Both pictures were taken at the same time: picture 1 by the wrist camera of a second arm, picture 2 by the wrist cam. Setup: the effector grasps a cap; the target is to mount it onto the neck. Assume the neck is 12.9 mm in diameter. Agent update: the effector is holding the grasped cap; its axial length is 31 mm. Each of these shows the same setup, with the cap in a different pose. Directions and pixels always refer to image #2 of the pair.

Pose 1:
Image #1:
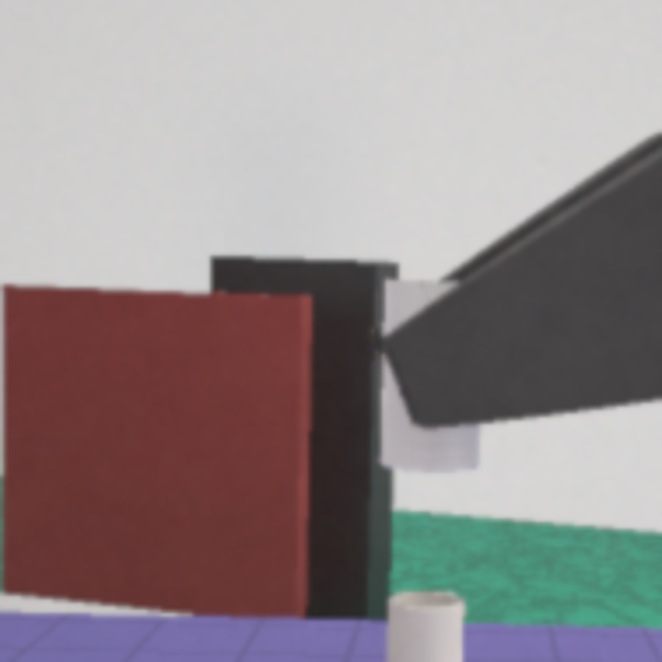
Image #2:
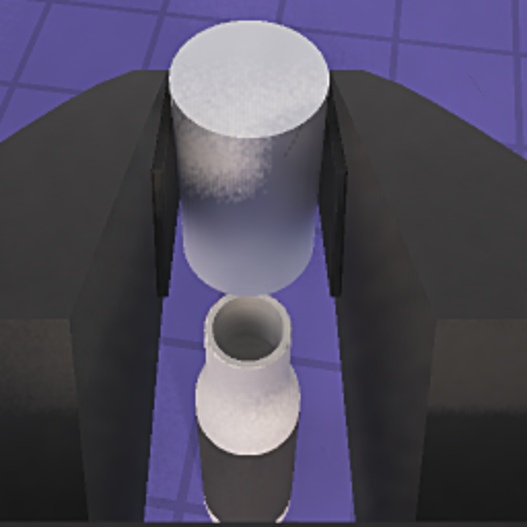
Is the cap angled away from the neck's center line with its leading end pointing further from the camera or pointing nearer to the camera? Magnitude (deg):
0°
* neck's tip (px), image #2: (248, 328)
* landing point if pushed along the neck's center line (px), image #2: (248, 328)
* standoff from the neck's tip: 23.4 mm

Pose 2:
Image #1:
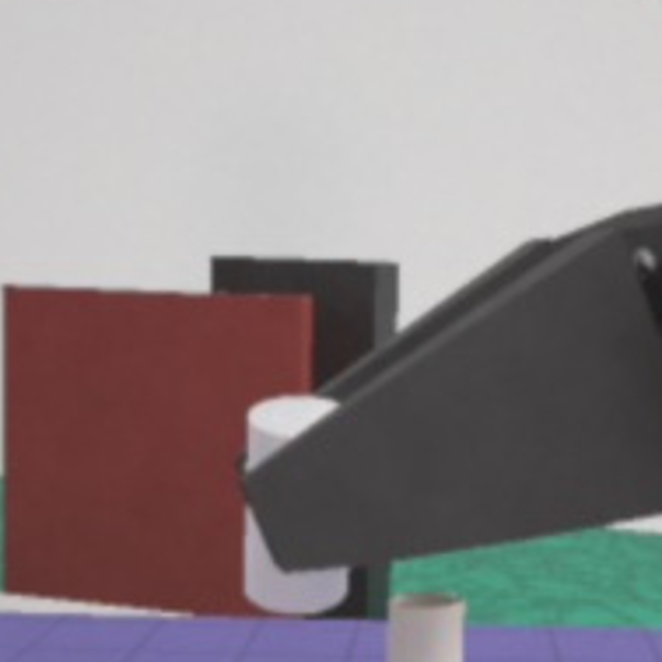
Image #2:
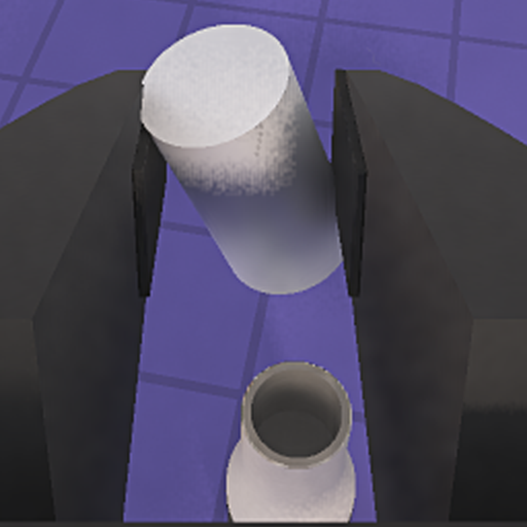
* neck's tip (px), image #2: (296, 412)
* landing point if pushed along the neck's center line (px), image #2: (288, 246)
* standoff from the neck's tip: 2.5 mm

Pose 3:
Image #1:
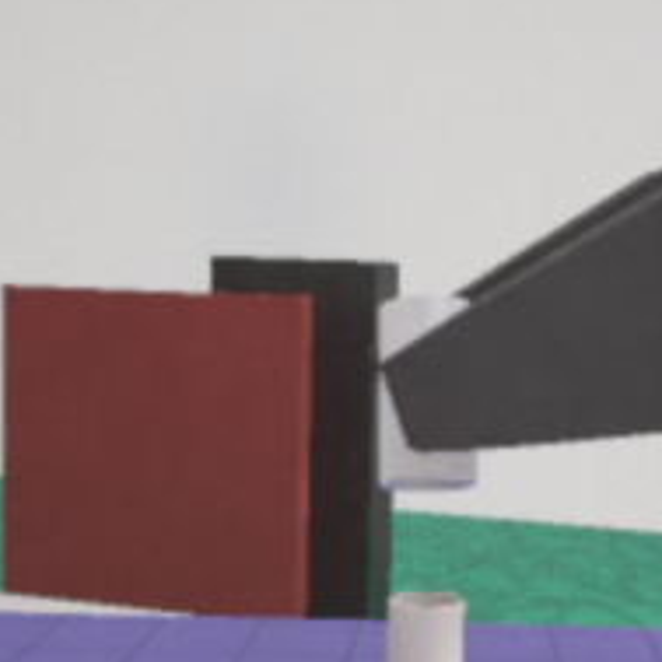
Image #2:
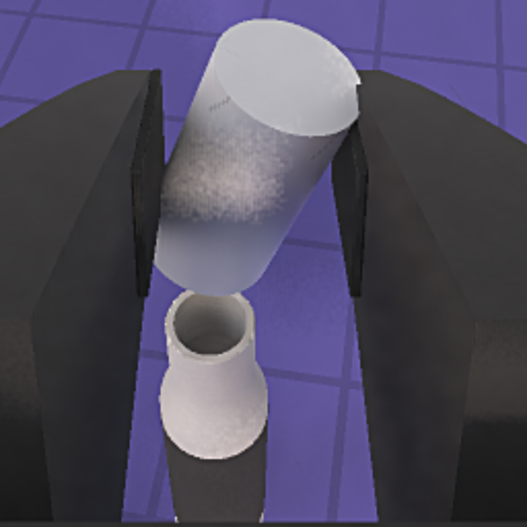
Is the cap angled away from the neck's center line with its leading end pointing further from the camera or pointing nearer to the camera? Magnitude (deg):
further, 1°
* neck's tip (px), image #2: (210, 321)
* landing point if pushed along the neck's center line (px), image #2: (210, 321)
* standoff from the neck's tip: 20.0 mm
